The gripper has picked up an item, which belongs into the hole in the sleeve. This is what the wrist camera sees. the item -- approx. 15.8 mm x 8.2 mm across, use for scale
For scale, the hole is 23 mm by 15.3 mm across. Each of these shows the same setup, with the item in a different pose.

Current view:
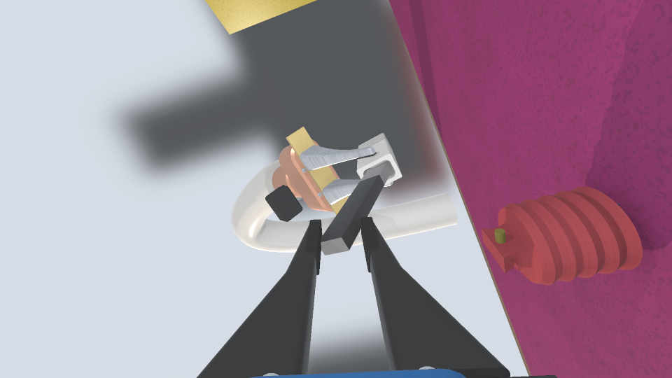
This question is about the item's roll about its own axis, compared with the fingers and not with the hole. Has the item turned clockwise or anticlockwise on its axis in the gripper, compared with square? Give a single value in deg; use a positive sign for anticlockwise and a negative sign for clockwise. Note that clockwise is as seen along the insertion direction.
+29
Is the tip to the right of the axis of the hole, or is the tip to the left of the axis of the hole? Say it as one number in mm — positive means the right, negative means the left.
0
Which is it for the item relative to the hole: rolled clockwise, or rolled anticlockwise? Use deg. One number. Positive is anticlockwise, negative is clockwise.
0
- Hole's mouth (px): [379, 173]
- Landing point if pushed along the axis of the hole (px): [378, 166]

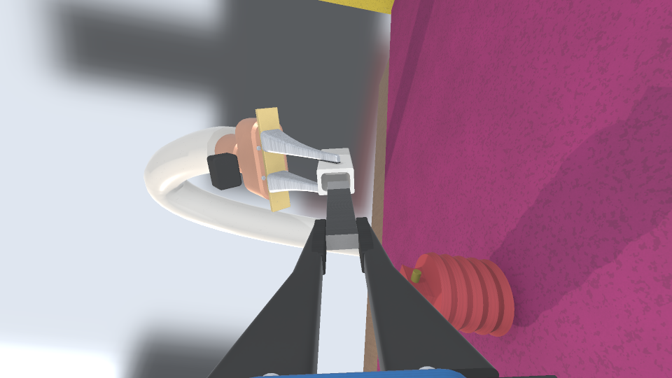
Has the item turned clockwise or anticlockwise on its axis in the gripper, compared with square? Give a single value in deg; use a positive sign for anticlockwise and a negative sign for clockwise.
0
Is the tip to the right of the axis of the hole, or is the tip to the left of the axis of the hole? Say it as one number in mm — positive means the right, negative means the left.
+2
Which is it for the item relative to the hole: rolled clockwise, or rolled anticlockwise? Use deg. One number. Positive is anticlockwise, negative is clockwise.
0
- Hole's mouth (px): [335, 181]
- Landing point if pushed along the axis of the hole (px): [338, 181]

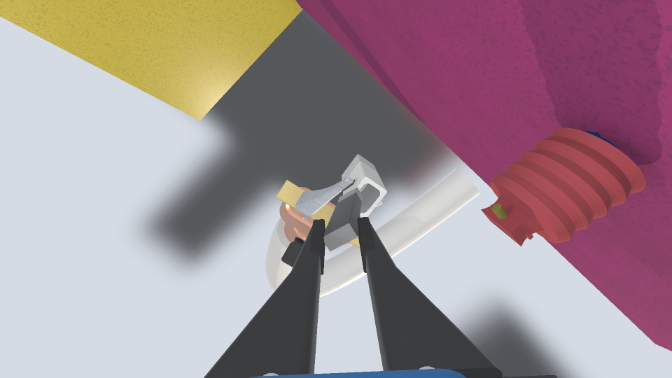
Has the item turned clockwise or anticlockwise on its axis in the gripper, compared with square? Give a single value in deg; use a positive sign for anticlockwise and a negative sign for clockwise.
+28
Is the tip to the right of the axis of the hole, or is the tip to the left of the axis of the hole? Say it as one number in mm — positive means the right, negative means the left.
-10
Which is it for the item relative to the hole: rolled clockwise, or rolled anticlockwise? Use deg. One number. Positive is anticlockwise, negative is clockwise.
-23
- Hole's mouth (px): [365, 198]
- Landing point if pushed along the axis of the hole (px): [351, 196]

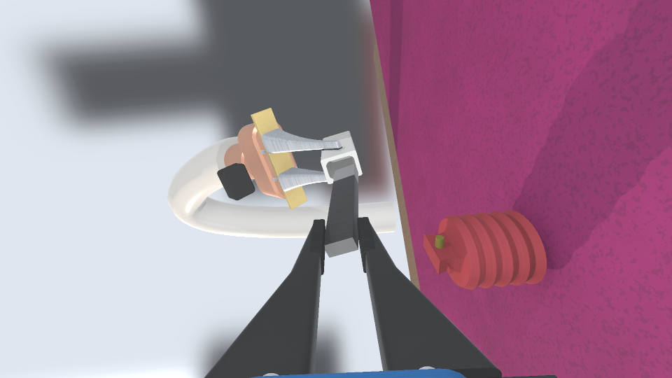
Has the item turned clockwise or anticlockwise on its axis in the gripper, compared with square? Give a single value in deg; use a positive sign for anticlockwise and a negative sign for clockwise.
+20
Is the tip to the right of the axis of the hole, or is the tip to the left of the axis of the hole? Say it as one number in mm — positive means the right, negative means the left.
+3
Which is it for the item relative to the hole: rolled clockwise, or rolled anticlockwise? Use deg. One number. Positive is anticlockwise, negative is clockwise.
+6
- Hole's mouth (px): [341, 167]
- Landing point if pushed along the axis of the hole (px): [345, 165]

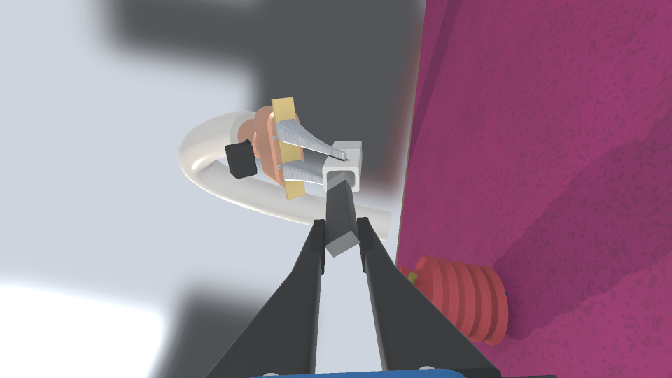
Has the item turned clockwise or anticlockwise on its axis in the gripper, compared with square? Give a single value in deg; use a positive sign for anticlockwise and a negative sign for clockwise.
+31
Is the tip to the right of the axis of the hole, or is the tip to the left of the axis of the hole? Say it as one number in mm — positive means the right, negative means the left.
-1
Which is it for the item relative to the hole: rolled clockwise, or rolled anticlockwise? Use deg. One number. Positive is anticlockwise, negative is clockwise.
+31
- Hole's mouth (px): [340, 179]
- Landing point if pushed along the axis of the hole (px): [340, 173]

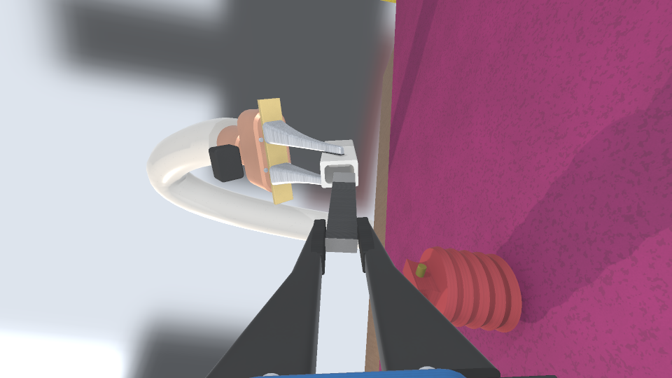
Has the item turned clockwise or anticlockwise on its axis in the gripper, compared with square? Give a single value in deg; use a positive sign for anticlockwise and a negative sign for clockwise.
-4
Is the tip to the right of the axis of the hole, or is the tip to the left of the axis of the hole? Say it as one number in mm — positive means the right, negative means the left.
+4
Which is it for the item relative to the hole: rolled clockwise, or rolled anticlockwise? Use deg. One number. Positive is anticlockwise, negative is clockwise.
-4
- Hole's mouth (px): [339, 174]
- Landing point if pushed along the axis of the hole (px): [344, 173]

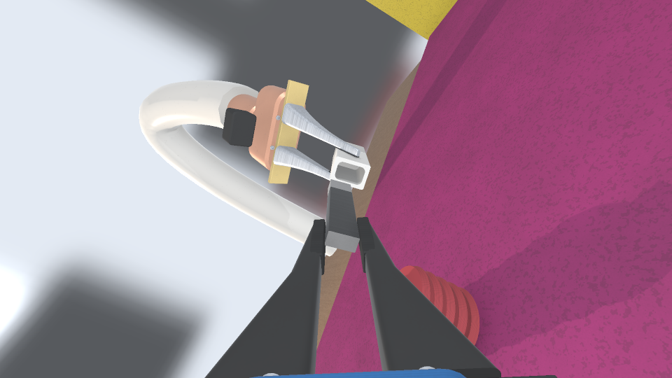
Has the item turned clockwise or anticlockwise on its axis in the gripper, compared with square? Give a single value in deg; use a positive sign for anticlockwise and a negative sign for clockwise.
-19
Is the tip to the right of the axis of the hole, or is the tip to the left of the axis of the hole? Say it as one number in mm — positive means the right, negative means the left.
-8
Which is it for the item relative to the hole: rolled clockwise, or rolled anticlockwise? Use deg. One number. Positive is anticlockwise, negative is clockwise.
0
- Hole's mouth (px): [349, 173]
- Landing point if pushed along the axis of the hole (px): [339, 179]

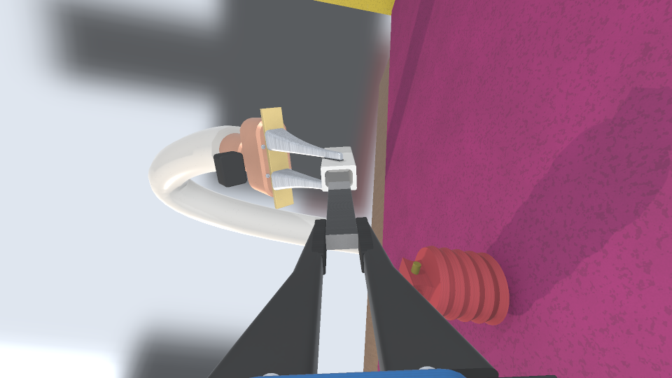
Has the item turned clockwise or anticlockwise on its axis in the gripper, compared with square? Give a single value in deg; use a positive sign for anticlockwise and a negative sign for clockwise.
0
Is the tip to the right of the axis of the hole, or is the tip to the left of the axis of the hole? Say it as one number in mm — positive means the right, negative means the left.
0
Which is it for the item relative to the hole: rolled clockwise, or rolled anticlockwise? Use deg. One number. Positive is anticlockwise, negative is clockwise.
0
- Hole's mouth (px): [338, 178]
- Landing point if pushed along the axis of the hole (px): [338, 178]
